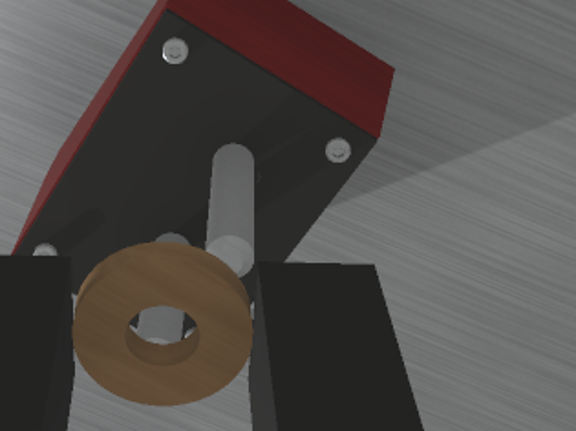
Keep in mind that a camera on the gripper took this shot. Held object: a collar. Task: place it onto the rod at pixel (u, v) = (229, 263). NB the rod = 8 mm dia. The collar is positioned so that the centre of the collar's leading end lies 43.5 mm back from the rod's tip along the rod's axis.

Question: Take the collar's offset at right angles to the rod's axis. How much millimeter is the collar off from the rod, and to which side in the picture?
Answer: 8 mm to the left

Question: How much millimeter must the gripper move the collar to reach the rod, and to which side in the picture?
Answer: 8 mm to the right

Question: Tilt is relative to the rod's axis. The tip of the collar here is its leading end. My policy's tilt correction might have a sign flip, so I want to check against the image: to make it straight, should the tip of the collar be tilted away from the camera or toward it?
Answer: The tip should be tilted away from the camera.

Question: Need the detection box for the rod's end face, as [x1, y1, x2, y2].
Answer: [216, 251, 242, 274]

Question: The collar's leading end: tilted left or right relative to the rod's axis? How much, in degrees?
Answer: Left, 4°

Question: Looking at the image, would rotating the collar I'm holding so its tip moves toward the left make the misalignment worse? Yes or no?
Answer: Yes

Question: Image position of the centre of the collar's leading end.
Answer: (163, 314)

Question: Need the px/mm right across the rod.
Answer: 6.3

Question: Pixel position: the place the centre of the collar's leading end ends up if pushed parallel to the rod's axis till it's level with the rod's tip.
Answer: (184, 166)

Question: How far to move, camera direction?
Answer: 16 mm away from the camera.

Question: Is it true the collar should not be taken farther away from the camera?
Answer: No
